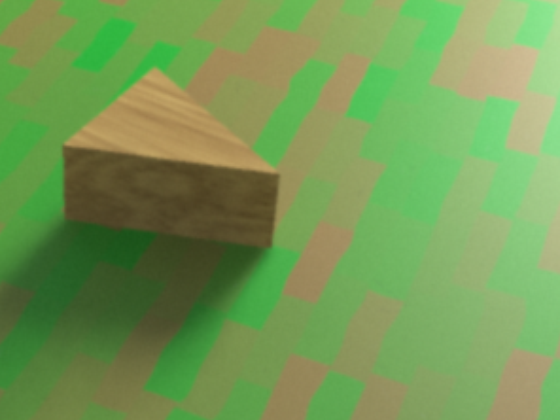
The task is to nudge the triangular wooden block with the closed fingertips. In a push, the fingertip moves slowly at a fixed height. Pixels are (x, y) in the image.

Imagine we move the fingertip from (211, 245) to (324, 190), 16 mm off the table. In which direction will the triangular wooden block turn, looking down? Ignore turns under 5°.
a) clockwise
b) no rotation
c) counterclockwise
c
